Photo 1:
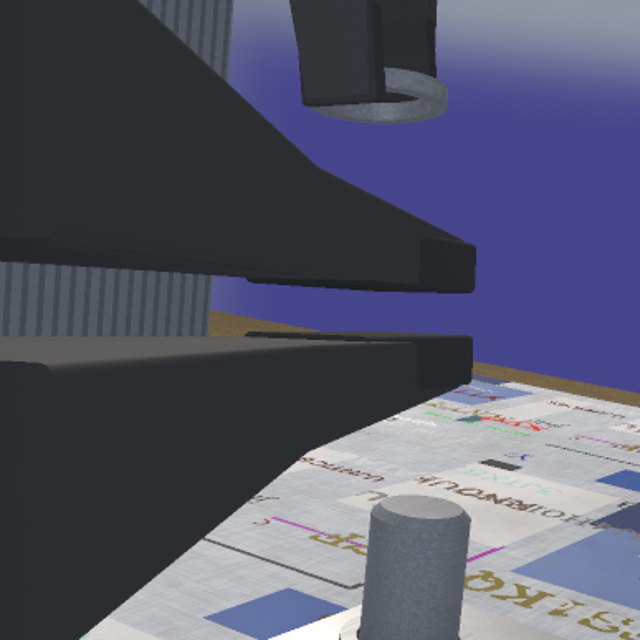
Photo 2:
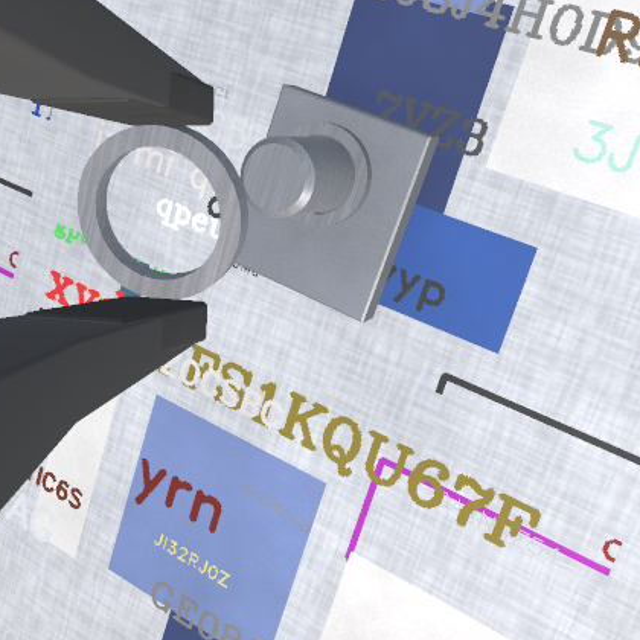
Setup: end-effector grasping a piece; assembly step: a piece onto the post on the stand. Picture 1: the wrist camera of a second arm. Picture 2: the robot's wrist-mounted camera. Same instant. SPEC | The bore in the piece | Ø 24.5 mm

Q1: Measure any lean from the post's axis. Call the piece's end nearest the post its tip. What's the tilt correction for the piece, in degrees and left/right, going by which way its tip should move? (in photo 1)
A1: 4° left

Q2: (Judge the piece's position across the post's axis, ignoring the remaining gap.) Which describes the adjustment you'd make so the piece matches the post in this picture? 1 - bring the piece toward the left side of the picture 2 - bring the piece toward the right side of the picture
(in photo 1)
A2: 2

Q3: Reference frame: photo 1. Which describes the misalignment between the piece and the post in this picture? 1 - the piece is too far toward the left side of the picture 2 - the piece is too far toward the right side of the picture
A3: 1

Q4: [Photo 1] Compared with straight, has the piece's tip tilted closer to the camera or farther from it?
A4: Closer to the camera.

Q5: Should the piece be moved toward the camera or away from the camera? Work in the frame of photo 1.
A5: toward the camera

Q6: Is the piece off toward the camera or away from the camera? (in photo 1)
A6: away from the camera

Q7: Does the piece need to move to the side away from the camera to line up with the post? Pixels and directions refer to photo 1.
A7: No
